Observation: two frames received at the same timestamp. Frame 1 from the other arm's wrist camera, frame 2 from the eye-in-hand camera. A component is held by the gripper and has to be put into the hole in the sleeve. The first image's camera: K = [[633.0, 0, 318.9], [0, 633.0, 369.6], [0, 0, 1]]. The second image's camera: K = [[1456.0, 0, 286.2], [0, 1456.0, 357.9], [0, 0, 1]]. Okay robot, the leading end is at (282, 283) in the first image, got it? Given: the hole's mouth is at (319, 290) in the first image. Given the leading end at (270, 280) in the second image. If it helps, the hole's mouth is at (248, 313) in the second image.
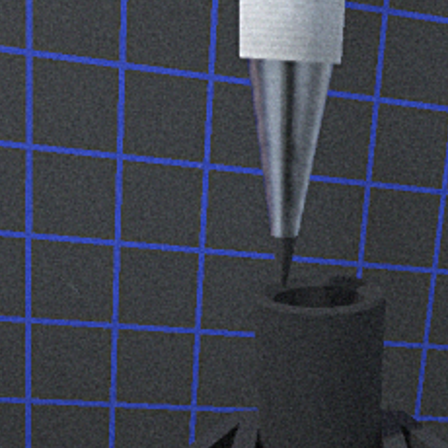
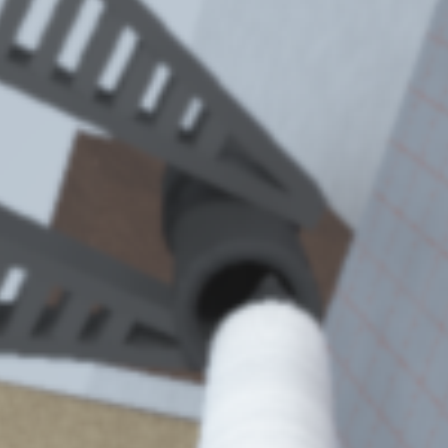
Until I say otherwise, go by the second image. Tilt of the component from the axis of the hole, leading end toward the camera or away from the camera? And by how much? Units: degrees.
toward, 1 deg
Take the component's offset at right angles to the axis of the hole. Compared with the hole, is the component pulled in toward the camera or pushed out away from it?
Pulled in
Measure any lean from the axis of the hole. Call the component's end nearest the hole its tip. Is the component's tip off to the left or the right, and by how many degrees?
The right, 4°
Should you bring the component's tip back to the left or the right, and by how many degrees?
The left, 4°
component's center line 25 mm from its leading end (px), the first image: (290, 50)
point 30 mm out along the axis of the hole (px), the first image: (319, 2)
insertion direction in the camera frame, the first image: [0.00, 0.92, 0.40]
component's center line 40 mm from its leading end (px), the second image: (269, 427)
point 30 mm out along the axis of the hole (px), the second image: (265, 411)
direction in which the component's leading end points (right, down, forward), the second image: [-0.01, -0.34, 0.94]
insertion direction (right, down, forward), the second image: [-0.08, -0.31, 0.95]
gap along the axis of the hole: 0.7 mm
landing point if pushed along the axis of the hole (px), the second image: (270, 279)
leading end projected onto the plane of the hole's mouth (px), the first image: (282, 289)
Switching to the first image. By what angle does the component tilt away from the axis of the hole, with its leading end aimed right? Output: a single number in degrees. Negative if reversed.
-3
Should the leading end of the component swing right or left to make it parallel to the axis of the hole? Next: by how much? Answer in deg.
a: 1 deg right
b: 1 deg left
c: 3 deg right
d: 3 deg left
c
